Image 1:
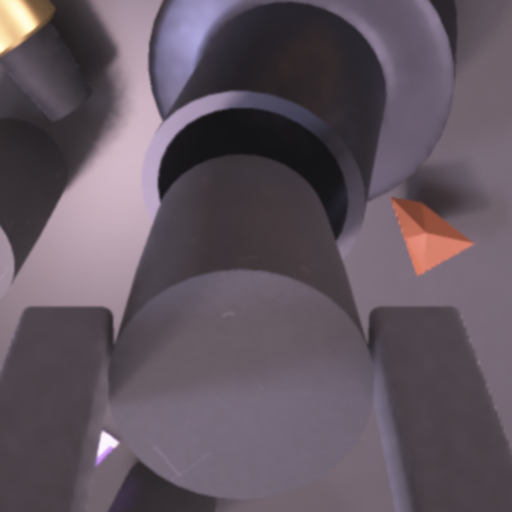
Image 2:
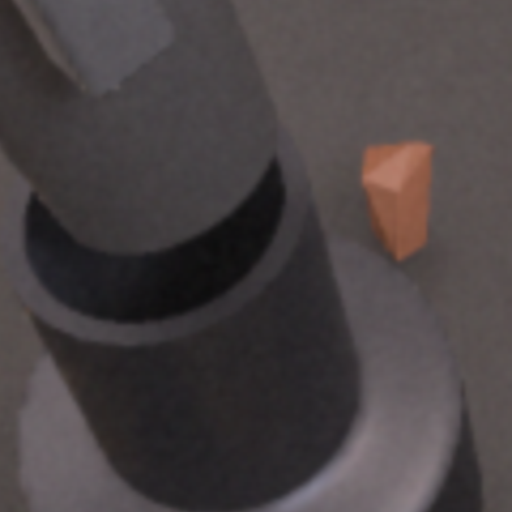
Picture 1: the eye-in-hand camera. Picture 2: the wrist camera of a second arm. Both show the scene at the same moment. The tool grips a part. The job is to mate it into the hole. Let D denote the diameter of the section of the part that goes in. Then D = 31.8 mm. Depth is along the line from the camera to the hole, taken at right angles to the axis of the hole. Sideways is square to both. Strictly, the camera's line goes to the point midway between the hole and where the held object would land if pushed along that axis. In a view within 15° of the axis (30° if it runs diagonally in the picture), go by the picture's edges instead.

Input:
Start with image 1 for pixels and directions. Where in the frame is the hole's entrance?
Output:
[251, 195]

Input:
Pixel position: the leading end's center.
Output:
[241, 235]

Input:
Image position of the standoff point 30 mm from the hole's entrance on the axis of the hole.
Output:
[209, 301]

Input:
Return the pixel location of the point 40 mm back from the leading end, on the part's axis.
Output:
[241, 380]

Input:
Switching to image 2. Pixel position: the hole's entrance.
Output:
[152, 208]

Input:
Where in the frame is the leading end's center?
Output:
[166, 158]

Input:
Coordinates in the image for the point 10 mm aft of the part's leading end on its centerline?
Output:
[131, 100]

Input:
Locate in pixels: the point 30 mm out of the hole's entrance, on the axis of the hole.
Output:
[89, 43]

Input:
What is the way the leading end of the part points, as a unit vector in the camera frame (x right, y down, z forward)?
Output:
[0.21, 0.62, 0.75]

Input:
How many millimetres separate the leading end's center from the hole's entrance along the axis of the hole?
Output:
7 mm

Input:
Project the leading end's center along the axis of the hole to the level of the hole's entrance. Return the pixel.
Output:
[178, 193]

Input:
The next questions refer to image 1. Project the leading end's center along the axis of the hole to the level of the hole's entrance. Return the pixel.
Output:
[249, 213]

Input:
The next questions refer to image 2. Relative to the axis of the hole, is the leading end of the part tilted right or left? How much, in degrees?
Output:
Right, 9 deg

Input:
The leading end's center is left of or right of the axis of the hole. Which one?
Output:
Right

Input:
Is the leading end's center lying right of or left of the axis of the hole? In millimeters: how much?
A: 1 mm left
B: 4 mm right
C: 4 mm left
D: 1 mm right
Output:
B

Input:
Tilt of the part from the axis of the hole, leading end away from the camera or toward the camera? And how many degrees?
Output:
Toward, 10 deg

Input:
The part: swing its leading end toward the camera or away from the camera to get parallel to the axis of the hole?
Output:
Away

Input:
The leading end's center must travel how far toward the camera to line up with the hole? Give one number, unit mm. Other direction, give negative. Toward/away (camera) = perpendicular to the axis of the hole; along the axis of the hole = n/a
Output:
1

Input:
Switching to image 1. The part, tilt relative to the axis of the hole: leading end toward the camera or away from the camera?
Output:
Away

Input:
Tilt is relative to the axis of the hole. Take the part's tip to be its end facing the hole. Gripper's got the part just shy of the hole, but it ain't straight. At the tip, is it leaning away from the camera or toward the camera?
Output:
Away
